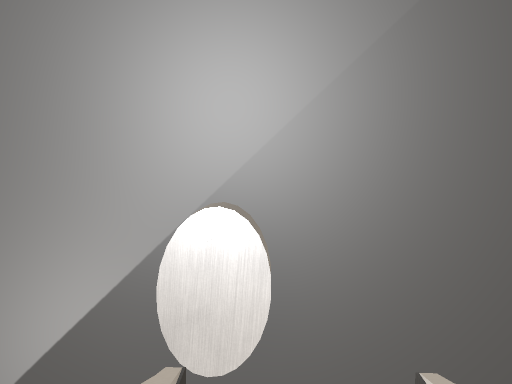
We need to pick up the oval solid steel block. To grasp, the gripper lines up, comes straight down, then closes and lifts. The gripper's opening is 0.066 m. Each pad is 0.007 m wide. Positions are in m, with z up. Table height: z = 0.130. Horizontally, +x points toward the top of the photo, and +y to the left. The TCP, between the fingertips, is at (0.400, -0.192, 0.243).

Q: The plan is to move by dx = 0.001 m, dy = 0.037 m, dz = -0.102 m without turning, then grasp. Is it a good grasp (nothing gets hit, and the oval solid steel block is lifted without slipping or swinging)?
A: Yes
